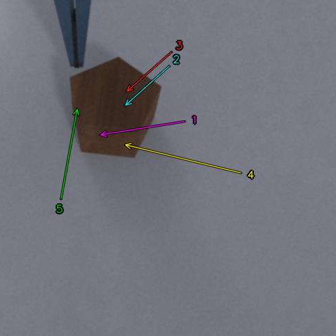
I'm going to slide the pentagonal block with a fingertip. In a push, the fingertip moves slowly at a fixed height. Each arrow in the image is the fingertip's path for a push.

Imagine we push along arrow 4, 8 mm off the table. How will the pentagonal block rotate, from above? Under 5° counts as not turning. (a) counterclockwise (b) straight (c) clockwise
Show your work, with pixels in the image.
The push goes from (241, 172) to (125, 144).
In the image, it goes mostly left.
The center of mass is at (112, 109). Projected to the push's height, it's at (112, 115).
The push's line passes below the center of mass.
Pushing left, below the center of mass, turns it clockwise.
Answer: c
